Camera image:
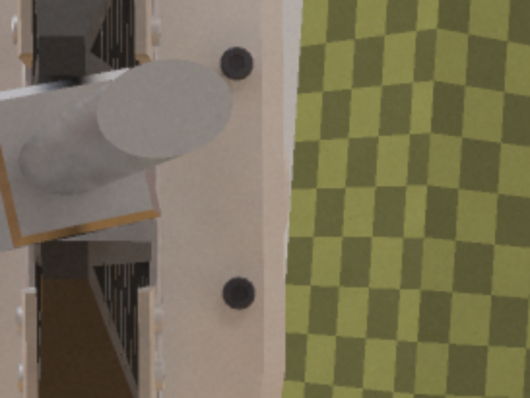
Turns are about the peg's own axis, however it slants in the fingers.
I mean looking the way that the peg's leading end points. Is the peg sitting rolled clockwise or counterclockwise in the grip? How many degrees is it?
clockwise, 12°
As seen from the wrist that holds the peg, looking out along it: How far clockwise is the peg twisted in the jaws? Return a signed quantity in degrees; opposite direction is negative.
12
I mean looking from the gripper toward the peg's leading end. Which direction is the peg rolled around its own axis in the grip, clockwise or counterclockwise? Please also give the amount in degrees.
clockwise, 12°
